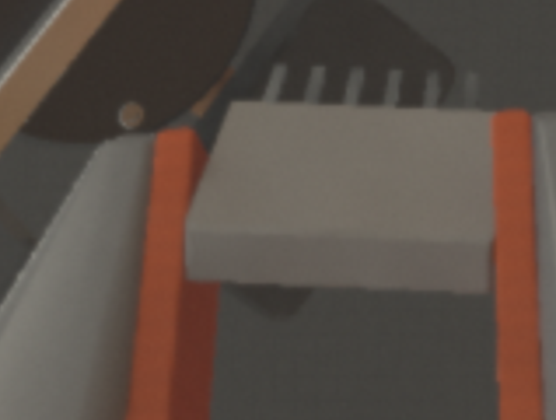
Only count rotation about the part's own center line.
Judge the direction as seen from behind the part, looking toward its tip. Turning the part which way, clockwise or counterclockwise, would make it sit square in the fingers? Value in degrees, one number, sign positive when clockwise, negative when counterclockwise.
-6
